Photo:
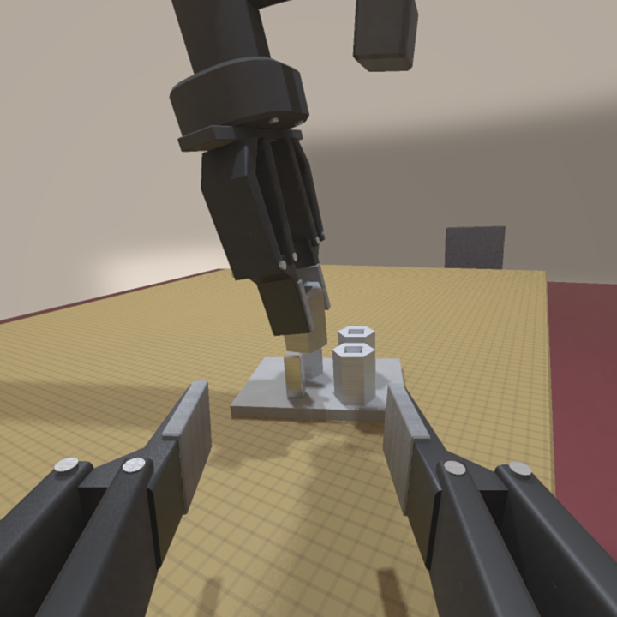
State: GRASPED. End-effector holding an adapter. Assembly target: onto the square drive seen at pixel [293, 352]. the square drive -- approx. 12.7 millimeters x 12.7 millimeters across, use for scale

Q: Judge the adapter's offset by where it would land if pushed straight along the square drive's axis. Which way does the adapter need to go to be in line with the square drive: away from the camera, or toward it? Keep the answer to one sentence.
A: It needs to go away from the camera.
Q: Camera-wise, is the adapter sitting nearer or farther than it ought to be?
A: nearer
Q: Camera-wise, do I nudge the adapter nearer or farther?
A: farther
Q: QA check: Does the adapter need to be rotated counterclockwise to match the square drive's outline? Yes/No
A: Yes
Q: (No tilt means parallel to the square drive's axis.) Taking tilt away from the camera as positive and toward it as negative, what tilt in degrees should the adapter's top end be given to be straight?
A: +10°
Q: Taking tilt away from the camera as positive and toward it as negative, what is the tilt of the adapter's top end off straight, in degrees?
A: -10°
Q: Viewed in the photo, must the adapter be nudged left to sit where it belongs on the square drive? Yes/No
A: Yes
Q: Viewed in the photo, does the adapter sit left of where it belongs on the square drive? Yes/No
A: No
